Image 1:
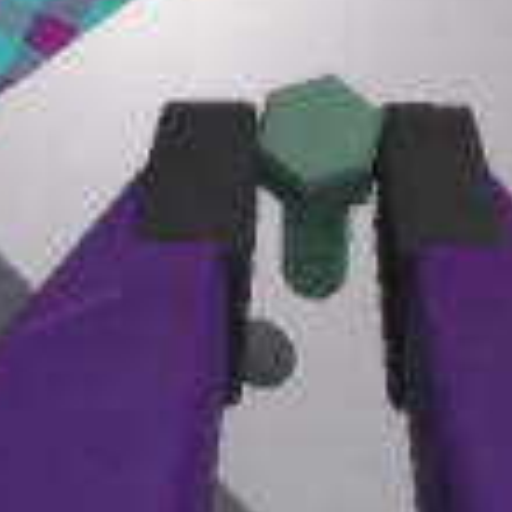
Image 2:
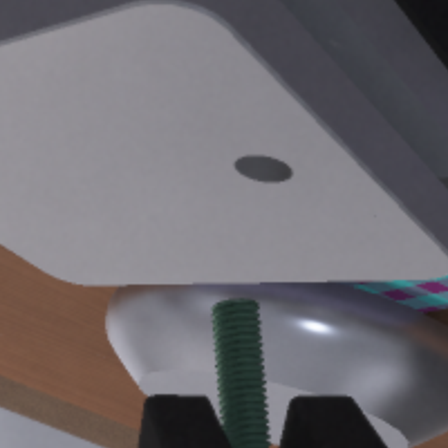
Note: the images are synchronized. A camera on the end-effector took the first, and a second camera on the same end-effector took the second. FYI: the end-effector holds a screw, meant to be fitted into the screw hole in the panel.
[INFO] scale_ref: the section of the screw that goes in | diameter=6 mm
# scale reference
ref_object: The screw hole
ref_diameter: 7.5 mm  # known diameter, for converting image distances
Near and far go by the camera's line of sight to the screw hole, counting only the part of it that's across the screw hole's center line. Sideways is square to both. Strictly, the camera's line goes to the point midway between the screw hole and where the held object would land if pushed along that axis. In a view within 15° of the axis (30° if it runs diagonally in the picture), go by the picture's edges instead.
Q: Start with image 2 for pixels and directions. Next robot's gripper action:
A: Swing the screw's tail end 17.8° to the left, pivoting on its tip. Shift the screw 1 mm to the left and 1 mm away from the viewer. Then guide it straight in.
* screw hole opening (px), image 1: [258, 353]
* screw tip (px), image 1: [315, 271]
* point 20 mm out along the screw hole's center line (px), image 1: [323, 258]
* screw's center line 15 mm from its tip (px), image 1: [316, 194]
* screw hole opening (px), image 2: [263, 169]
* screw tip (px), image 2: [234, 305]
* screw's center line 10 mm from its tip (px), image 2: [241, 382]
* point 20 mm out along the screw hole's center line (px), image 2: [226, 309]
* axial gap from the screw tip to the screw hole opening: 19 mm
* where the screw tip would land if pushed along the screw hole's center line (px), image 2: [271, 167]
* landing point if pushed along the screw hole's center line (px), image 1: [252, 363]
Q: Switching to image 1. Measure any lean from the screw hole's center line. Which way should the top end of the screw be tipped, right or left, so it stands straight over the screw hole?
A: It should be tipped right.
